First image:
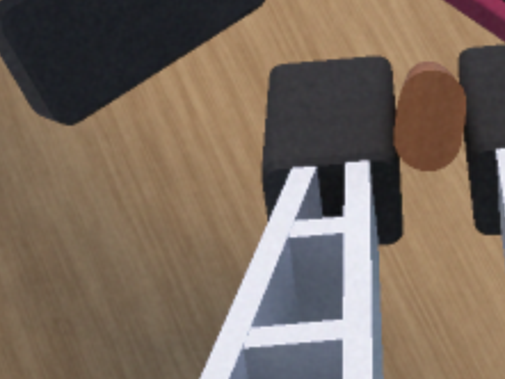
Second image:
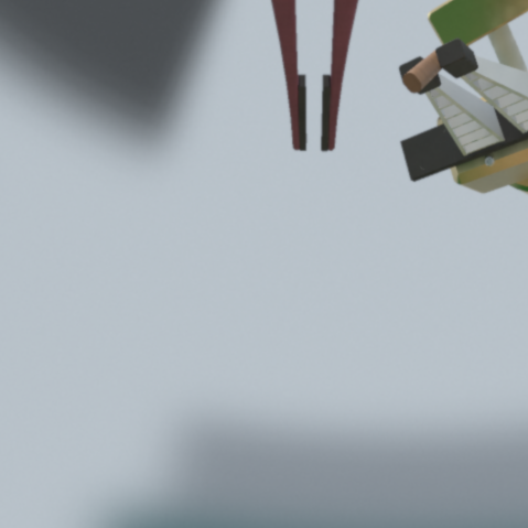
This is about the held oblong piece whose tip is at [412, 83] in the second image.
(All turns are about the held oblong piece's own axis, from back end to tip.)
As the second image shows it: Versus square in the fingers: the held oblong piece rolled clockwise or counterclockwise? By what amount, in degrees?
Counterclockwise, 12°
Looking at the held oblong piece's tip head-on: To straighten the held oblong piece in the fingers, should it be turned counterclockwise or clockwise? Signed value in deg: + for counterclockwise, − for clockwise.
-12
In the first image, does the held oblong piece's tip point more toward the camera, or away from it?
Away
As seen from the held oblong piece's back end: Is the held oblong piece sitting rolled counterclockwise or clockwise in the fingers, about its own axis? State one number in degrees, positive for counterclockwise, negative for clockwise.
-12
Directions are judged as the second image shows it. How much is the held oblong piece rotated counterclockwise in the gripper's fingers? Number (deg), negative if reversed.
12
